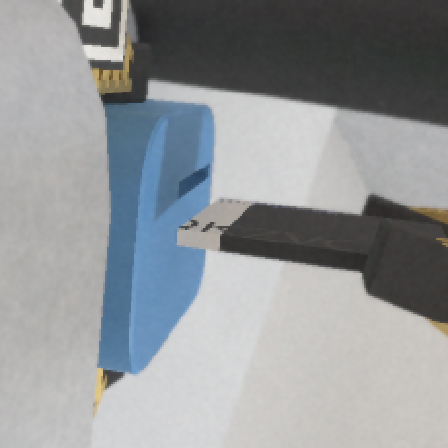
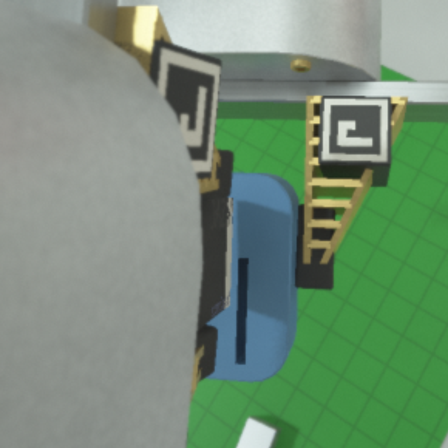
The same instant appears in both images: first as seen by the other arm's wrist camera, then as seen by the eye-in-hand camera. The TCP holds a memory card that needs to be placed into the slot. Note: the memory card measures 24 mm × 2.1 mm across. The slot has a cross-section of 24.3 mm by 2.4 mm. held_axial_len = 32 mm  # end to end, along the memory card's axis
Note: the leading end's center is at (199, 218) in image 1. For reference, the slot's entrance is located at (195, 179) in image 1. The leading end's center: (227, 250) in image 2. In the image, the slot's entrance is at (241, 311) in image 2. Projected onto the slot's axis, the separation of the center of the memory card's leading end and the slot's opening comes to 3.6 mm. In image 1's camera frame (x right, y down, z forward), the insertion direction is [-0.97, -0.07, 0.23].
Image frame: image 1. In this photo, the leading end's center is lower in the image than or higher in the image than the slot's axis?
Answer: lower
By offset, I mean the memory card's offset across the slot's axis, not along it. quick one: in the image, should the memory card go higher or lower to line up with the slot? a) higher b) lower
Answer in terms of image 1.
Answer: a
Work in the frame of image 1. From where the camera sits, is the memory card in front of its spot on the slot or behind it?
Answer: in front
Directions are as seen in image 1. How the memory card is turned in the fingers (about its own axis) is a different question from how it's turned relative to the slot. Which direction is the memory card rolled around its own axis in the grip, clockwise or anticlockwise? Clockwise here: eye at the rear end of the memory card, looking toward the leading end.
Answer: anticlockwise
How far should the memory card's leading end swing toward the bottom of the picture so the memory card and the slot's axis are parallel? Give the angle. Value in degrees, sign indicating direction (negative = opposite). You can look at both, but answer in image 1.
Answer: 0.3
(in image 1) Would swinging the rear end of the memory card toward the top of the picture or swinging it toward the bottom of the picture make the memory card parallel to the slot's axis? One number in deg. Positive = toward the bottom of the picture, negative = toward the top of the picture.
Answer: -0.3
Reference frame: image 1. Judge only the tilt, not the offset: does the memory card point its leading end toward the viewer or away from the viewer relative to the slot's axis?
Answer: away
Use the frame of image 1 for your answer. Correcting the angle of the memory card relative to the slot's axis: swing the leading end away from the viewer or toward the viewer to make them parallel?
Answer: toward
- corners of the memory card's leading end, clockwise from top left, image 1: (176, 228), (219, 197), (218, 211), (175, 245)
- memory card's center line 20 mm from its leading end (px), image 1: (349, 238)
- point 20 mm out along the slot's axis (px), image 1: (326, 194)
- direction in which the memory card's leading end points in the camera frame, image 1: [-0.96, -0.06, 0.28]
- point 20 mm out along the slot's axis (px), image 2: (222, 333)
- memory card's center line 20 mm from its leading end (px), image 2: (205, 259)
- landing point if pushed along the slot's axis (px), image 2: (230, 248)
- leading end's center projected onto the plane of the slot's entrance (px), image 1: (173, 215)
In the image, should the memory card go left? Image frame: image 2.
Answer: No
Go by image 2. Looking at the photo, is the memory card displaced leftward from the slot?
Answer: Yes
